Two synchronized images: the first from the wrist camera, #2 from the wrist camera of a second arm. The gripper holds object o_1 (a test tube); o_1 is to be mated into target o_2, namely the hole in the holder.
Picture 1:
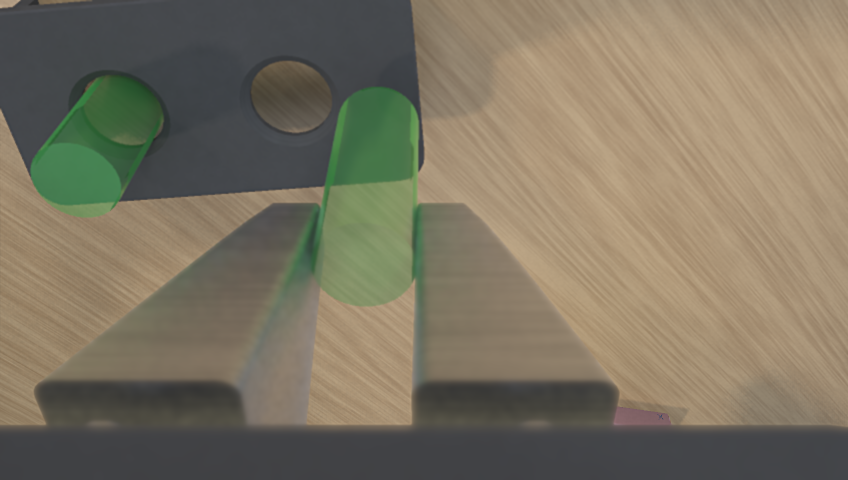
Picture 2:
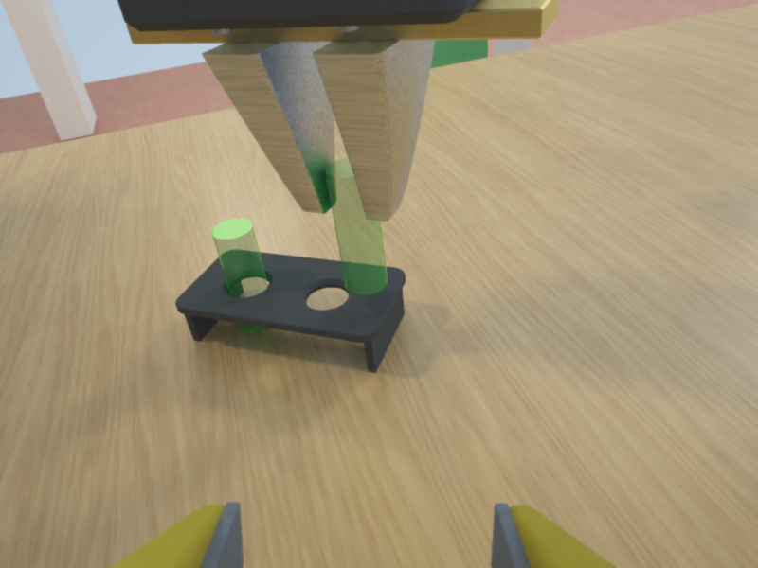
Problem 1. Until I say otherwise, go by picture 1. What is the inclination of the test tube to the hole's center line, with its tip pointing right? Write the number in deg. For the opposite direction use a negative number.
1

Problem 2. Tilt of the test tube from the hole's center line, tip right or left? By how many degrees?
Right, 1°
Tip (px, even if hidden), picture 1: [378, 121]
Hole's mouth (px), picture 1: [290, 103]
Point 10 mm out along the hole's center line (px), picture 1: [283, 127]
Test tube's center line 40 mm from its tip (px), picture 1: [365, 253]
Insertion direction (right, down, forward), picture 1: [-0.01, -0.58, 0.81]
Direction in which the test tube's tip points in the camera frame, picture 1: [0.00, -0.58, 0.81]
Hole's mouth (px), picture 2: [326, 293]
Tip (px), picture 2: [366, 284]
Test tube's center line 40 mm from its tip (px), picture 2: [350, 176]
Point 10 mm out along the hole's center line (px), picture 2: [322, 270]
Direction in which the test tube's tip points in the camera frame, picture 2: [0.11, 0.81, 0.57]
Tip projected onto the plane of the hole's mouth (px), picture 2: [369, 302]
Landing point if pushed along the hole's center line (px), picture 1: [380, 103]
